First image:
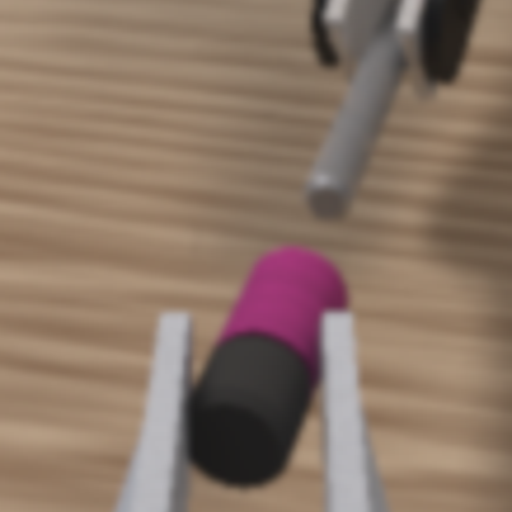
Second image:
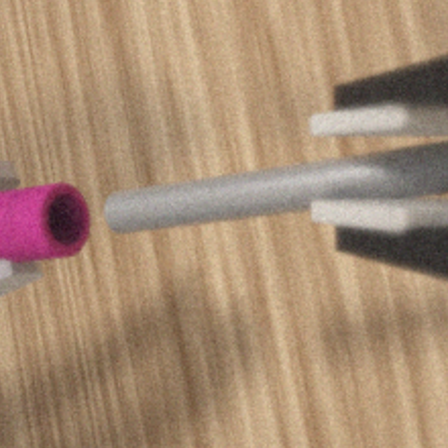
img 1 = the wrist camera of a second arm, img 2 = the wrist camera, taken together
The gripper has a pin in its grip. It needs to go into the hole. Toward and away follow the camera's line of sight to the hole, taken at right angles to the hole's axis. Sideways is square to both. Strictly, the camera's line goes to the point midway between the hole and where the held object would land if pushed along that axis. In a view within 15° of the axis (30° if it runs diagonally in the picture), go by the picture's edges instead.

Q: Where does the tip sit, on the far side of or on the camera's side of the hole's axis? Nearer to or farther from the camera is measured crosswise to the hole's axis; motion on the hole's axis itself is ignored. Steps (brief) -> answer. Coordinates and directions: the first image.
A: The first image: tip at (325, 202), hole at (298, 291)
The second image: tip at (114, 213), hole at (66, 219)
Let g be the gap along the axis, d the offset away from the first image's camera, and s the offset to the right in the first image
s ≈ -1.1 mm
In the first image it looks 8.6 mm out along the axis: 0.54 g - 0.84 d = 8.6
In the second image it looks 5.6 mm out along the axis: 0.72 g + 0.66 d + 0.22 s = 5.6
Solving: g = 11.0 mm, d = -3.2 mm
So: camera's side
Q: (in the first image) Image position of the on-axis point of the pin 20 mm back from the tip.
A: (362, 114)
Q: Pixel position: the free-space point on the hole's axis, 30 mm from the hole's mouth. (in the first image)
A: (361, 147)
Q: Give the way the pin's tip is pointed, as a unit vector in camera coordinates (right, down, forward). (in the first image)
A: [-0.22, 0.35, -0.91]
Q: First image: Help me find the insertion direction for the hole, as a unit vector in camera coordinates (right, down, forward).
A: [-0.23, 0.35, -0.91]
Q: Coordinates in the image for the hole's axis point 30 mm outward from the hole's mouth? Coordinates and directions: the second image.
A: (265, 194)
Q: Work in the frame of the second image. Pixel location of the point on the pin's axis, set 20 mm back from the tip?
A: (255, 193)
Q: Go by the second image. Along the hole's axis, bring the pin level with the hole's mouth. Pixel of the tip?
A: (47, 221)
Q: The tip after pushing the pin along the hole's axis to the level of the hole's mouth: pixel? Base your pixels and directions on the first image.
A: (300, 258)
